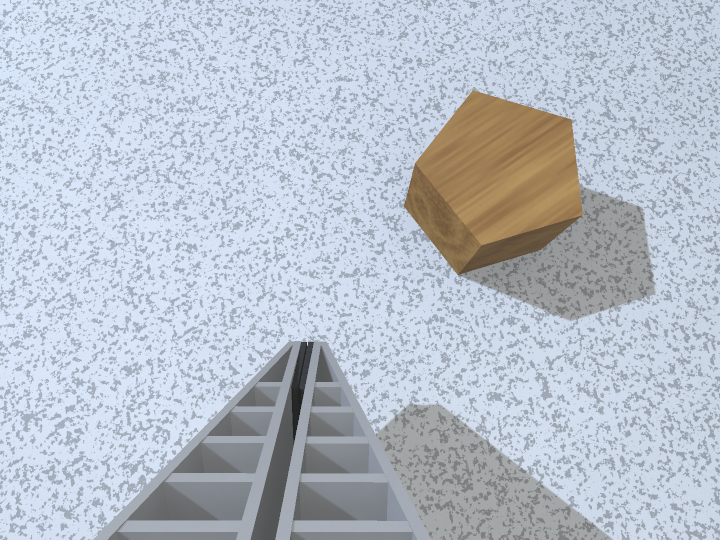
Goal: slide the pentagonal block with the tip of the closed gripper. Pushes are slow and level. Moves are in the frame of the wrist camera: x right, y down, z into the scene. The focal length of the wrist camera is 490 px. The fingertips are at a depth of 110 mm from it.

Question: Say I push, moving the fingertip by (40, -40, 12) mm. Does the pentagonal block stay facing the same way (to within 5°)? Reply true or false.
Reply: true

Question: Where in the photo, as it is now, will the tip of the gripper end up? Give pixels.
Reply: (473, 199)
